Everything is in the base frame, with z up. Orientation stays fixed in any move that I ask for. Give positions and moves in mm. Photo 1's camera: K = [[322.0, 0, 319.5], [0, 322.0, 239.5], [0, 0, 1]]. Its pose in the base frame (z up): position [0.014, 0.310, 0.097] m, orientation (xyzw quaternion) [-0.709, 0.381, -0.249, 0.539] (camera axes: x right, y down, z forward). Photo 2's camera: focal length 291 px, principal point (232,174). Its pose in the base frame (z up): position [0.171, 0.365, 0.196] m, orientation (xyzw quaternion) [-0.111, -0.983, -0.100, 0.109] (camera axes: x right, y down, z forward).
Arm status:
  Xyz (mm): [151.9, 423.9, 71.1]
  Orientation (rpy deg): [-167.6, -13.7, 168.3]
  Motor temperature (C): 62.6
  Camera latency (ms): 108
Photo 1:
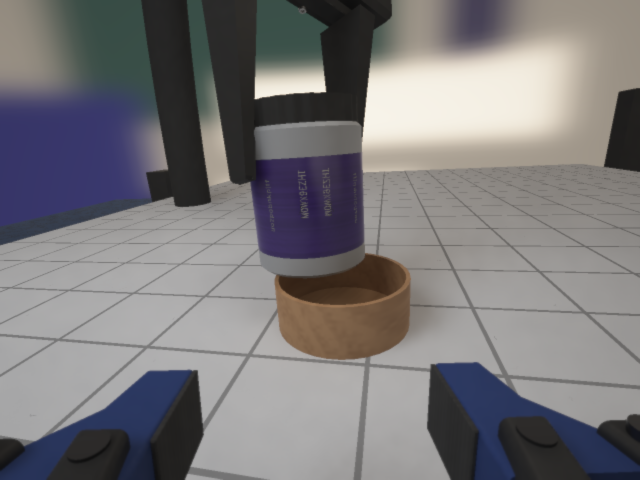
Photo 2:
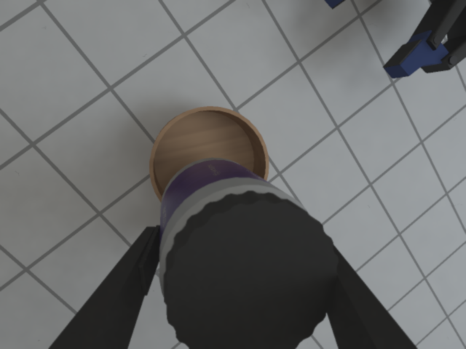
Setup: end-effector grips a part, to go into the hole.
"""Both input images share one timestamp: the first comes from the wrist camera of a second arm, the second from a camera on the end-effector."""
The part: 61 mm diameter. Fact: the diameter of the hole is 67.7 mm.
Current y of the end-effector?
423.9 mm
